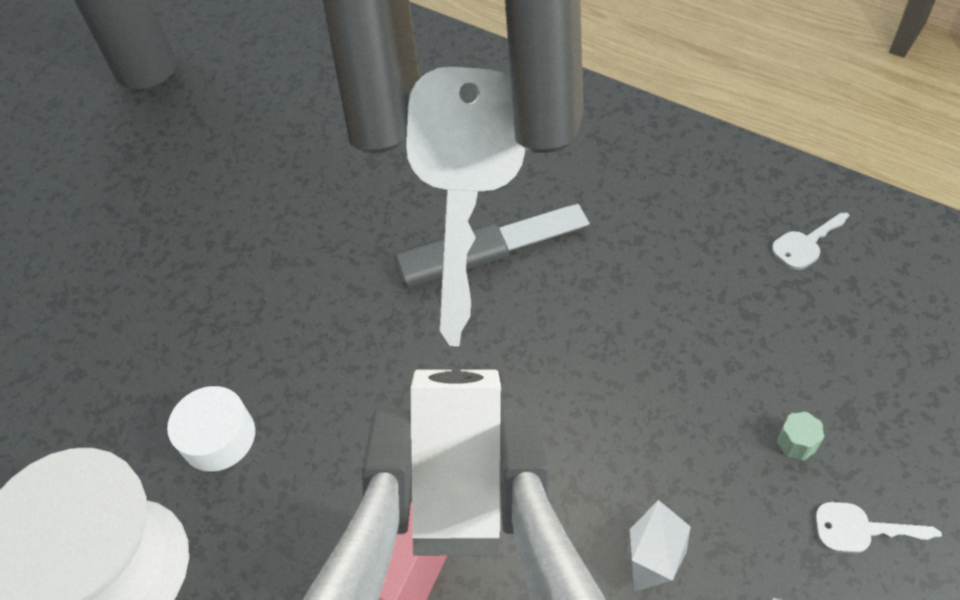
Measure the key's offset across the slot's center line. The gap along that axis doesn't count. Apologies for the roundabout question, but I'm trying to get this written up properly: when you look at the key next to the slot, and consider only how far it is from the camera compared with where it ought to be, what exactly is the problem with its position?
It's too close to the camera
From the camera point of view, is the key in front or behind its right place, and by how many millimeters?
In front, 5 mm
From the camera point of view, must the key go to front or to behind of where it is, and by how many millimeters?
To behind, 5 mm
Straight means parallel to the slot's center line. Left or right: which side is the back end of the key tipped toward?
Right
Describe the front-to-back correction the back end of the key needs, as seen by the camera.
Leaning away from the camera
